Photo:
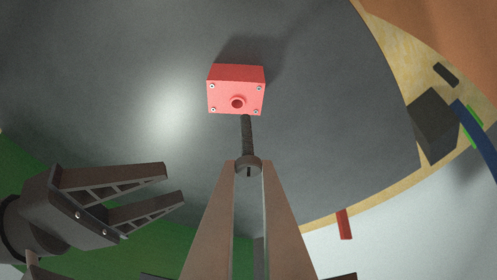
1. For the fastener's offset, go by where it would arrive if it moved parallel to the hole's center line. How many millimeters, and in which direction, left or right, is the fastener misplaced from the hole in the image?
8.0 mm, right
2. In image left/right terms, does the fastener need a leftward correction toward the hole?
Yes
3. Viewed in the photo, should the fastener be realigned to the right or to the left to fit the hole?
Left
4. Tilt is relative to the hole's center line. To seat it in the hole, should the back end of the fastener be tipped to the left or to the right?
left
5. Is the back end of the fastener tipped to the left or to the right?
right
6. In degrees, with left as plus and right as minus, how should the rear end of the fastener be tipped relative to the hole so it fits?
+3°
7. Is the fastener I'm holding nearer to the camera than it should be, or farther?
It's nearer than it should be.
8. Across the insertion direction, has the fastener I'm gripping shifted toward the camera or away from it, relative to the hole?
It has shifted toward the camera.
